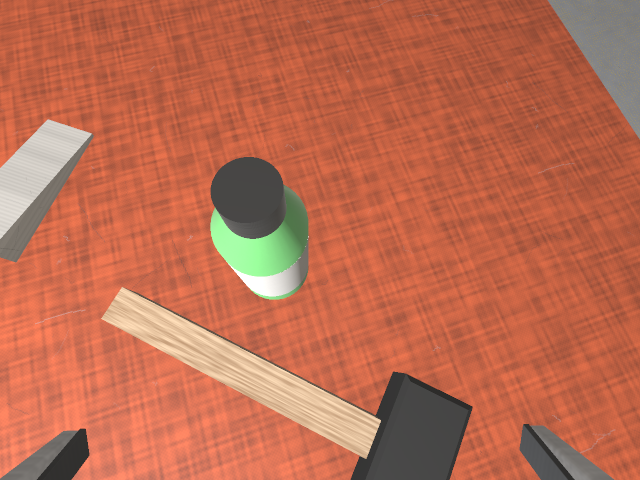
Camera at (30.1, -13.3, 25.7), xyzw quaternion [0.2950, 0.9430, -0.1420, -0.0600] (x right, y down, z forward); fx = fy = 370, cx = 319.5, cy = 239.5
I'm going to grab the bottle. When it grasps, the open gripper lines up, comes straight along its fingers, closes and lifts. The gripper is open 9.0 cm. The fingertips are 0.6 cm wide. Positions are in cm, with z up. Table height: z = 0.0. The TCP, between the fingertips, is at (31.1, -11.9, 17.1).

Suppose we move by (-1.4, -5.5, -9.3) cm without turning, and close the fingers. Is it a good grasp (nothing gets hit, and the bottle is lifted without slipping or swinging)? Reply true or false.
false

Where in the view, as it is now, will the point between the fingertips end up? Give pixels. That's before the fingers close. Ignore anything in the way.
(268, 277)

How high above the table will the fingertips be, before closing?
7.8 cm
